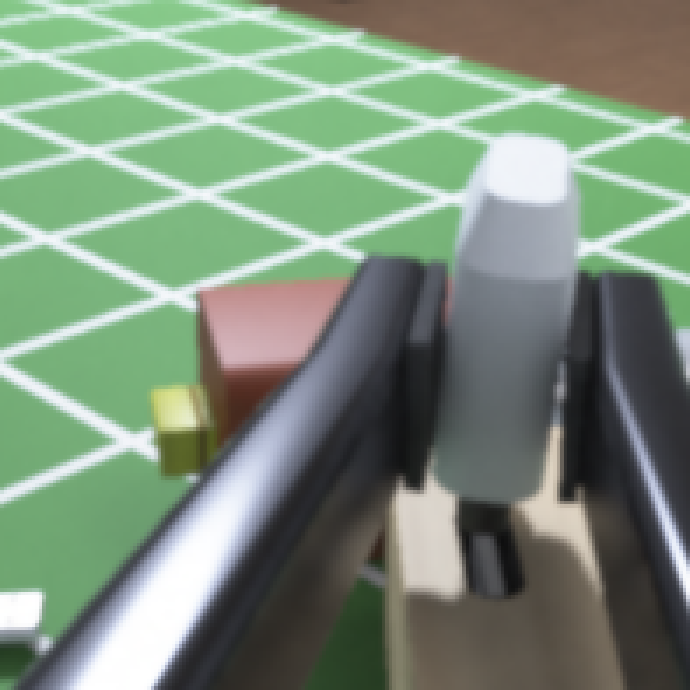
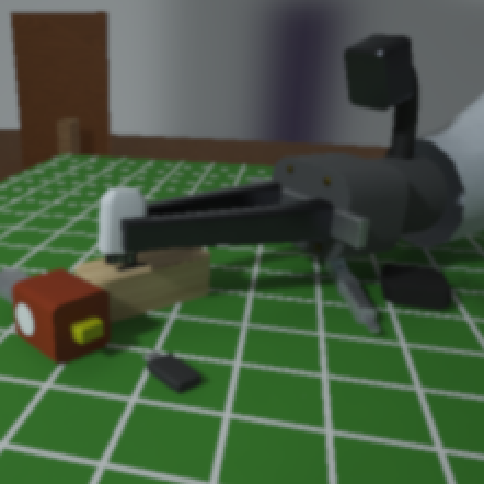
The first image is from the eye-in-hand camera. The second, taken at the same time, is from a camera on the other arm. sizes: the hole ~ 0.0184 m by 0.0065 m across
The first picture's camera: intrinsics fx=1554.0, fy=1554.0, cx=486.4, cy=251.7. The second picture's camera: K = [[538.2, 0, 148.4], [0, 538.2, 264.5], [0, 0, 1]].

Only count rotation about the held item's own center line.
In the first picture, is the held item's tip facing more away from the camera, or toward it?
Away
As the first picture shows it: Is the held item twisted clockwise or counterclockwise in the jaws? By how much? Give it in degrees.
Clockwise, 0.2°
